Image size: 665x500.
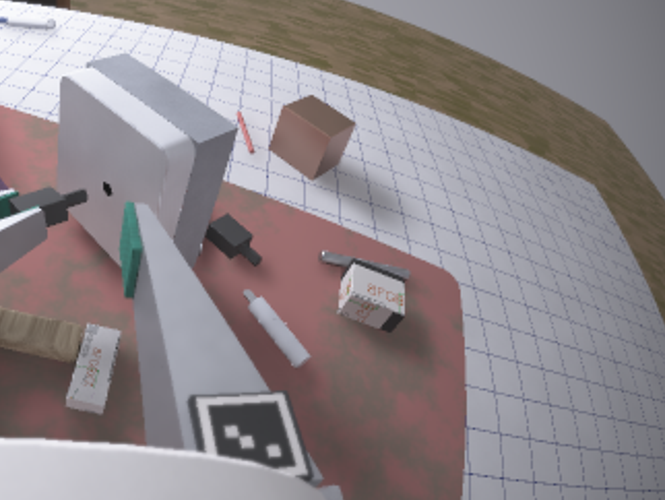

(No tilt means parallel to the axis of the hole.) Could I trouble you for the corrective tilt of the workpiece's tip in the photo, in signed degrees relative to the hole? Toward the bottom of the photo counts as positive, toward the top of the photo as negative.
-4°

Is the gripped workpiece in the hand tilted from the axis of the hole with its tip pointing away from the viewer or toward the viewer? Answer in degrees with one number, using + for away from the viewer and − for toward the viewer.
-4

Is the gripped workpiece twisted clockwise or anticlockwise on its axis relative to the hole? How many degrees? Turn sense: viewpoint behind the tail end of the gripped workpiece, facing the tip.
Hard to tell from this view: somewhere between 27 deg clockwise and 40 deg anticlockwise. I'd look again from closer, or from another side.

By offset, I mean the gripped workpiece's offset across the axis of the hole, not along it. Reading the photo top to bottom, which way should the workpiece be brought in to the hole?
Toward the bottom

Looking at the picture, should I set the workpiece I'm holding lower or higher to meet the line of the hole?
lower
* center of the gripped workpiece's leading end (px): [84, 194]
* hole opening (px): [107, 189]
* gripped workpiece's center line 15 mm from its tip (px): [58, 203]
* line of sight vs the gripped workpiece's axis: 67 deg
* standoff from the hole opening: 12 mm
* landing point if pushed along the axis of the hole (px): [103, 187]
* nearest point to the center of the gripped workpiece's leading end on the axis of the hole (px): [88, 197]
